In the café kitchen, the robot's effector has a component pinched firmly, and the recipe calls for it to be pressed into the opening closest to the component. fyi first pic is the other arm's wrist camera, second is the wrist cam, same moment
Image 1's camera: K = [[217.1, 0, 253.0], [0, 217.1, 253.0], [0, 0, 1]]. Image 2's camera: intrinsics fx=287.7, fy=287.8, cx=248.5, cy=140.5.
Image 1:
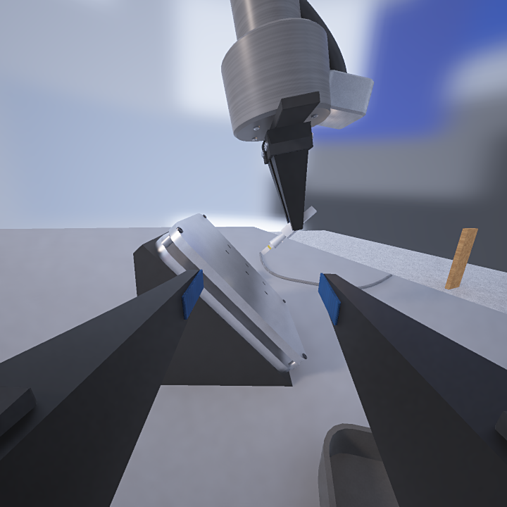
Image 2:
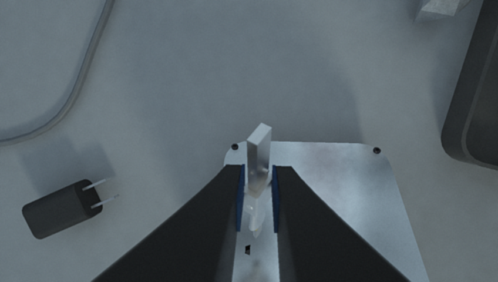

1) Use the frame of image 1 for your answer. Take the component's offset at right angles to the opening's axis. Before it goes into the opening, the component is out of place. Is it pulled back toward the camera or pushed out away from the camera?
Pulled back
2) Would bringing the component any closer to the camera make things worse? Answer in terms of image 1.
Yes
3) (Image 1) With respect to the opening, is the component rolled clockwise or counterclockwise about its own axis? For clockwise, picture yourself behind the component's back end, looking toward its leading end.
clockwise
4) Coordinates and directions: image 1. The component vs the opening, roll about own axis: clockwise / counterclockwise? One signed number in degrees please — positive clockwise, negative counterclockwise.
31
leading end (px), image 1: (262, 253)
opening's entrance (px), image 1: (247, 265)
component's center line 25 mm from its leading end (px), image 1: (282, 236)
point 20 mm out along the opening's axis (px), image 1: (262, 252)
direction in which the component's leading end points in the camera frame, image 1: [-0.75, 0.65, 0.15]
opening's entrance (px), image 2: (247, 249)
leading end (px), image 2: (256, 233)
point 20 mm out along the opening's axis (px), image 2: (246, 232)
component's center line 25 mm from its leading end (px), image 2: (257, 205)
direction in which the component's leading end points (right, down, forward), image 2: [0.01, 0.63, 0.77]
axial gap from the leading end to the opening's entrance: 20 mm
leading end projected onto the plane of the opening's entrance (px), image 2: (256, 250)
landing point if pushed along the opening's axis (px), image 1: (247, 266)
